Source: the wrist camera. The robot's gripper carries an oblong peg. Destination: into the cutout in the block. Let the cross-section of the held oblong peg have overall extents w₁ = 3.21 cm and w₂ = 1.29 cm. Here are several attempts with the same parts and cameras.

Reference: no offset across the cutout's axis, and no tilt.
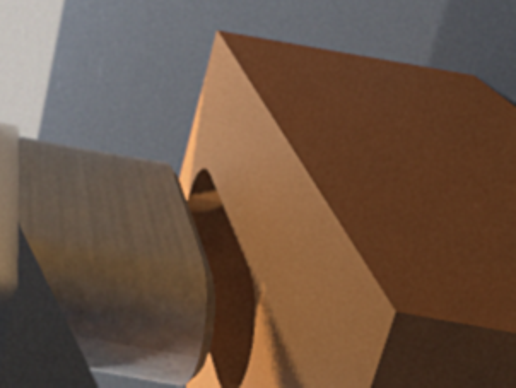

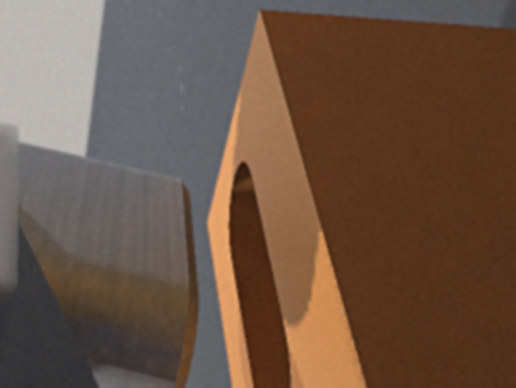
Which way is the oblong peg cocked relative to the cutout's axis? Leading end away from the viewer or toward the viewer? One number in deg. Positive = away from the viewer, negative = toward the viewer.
-1.7
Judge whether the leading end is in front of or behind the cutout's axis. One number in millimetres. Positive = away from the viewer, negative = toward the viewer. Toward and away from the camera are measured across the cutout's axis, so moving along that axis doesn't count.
0.0
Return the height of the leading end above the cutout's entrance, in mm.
7.4 mm

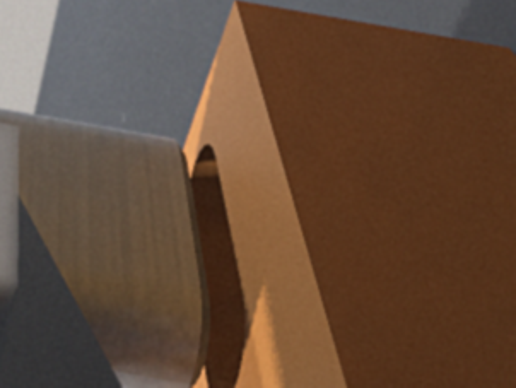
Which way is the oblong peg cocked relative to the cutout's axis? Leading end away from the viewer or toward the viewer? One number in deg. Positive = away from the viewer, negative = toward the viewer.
0.1
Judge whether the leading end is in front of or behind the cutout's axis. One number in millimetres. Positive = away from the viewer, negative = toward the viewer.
0.0
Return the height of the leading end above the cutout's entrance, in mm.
2.9 mm

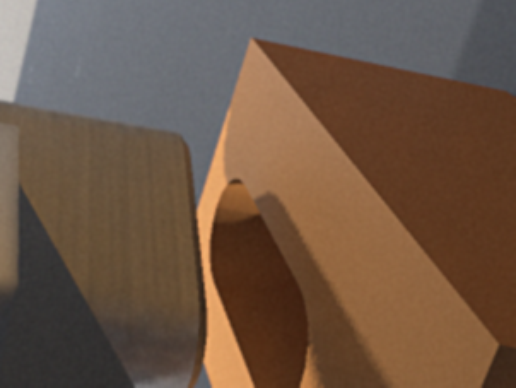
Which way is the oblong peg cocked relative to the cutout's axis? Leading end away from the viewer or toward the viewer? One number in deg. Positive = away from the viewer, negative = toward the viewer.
-2.8
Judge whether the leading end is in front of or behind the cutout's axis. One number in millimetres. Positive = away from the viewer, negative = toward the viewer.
2.4
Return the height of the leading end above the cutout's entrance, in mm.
6.7 mm

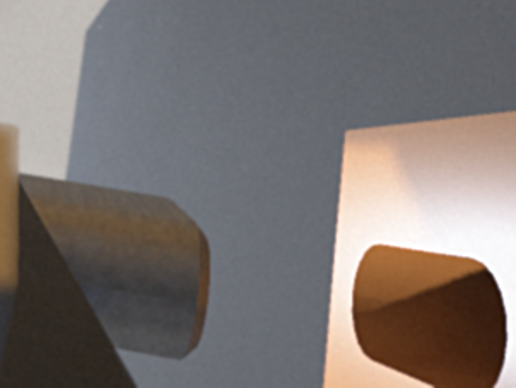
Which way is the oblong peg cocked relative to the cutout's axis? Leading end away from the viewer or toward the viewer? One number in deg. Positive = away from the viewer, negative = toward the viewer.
-5.5
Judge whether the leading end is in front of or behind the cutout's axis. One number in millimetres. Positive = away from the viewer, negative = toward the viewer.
0.1
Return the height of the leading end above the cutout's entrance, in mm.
24.9 mm

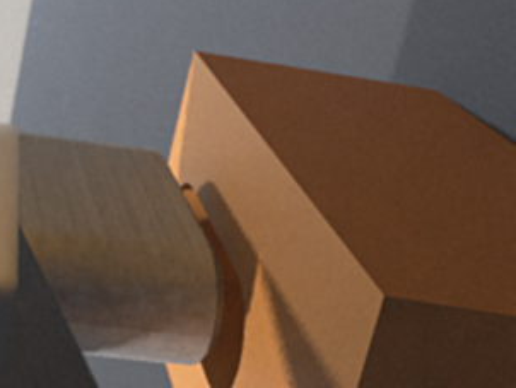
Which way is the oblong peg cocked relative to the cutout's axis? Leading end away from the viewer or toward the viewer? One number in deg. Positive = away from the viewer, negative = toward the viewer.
2.9
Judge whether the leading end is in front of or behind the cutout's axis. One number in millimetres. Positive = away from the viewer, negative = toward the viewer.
-1.6
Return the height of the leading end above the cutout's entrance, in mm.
3.1 mm

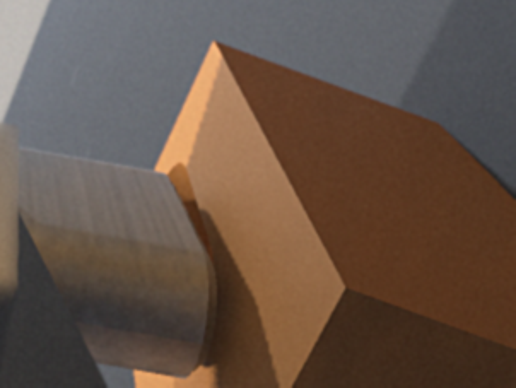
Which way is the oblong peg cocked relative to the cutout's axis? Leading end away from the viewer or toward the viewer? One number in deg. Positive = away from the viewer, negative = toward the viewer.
-3.3
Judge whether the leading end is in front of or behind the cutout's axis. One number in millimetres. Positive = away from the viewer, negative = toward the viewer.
-9.1
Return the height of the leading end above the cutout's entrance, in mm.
1.8 mm
